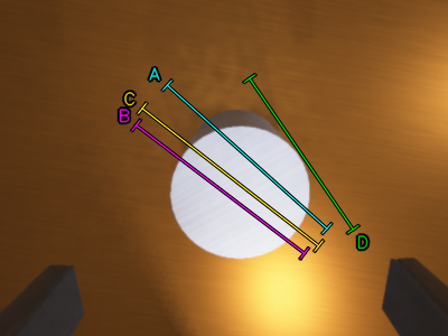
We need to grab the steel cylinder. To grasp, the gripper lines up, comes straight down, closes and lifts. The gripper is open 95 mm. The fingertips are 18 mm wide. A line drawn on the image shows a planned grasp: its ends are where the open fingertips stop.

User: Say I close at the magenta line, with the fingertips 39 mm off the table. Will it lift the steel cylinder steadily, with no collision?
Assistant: Yes.
